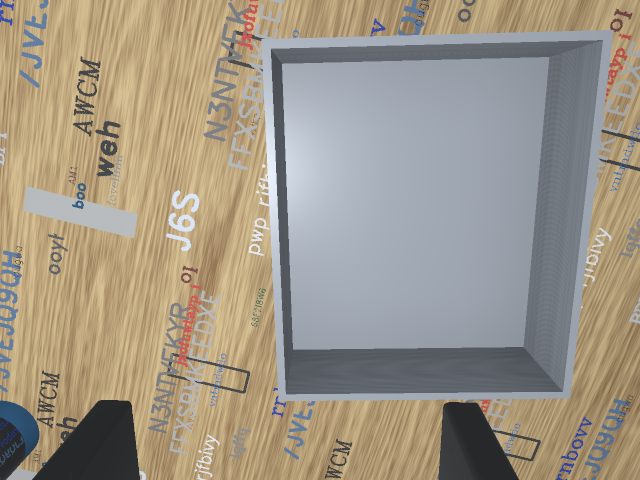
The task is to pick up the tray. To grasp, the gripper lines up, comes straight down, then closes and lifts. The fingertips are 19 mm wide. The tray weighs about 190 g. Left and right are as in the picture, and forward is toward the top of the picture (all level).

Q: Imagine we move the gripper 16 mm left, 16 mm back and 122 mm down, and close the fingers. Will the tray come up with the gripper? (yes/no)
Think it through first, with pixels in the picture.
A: Open fingertips: (207, 306) and (347, 306)
Their height above the table: 58 mm
Way in: clear.
Between the pads: nothing. They close 5 mm short of it.
Answer: no

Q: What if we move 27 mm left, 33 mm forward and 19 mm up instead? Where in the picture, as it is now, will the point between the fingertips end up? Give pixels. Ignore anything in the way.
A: (118, 347)

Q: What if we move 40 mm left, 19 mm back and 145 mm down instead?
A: (236, 295)
